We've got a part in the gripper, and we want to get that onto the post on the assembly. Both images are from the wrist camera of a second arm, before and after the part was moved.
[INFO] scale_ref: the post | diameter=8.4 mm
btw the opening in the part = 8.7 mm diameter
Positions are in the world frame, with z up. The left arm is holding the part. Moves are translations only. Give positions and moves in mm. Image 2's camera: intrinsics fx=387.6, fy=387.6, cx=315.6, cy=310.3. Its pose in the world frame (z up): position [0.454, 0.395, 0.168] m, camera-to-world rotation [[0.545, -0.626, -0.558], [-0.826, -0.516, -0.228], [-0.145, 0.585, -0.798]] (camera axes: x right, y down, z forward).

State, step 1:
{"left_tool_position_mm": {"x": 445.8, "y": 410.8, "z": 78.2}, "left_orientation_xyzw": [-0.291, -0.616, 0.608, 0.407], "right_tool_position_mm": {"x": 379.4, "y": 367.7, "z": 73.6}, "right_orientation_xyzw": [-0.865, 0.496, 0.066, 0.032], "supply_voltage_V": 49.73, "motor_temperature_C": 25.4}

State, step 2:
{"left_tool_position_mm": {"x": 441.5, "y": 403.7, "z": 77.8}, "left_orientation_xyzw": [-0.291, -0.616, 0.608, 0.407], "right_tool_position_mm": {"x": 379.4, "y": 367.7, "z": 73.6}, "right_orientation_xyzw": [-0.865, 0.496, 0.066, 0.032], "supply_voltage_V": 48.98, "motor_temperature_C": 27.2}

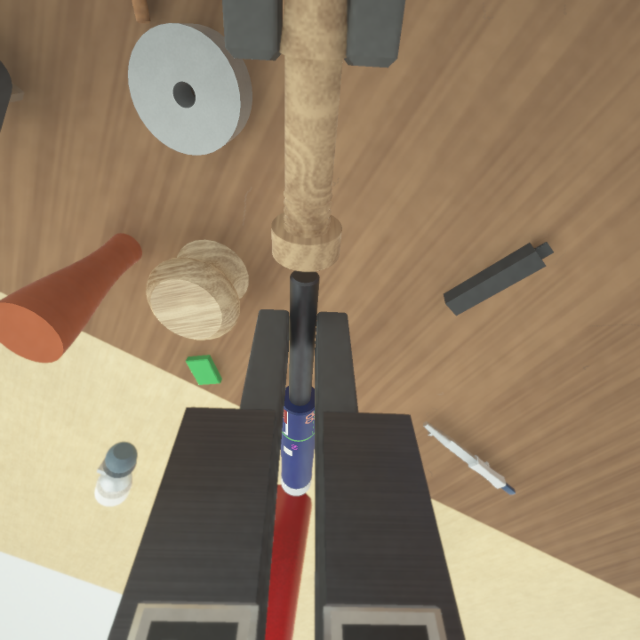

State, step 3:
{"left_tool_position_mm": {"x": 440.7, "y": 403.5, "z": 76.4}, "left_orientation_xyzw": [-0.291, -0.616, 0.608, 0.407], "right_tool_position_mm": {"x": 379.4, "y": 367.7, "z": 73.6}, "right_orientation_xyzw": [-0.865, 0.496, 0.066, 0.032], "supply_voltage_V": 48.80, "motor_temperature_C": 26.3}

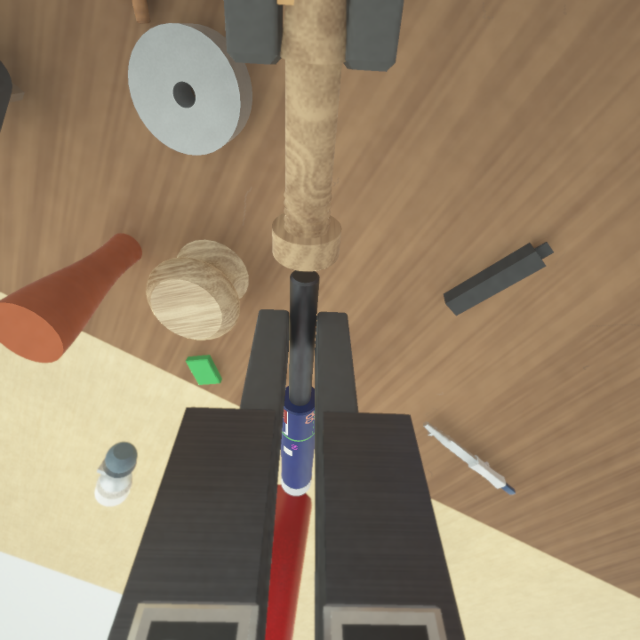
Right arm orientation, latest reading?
[-0.865, 0.496, 0.066, 0.032]
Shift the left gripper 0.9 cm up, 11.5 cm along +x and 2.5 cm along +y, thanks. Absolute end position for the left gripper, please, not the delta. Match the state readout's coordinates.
{"x": 555.7, "y": 428.5, "z": 85.4}
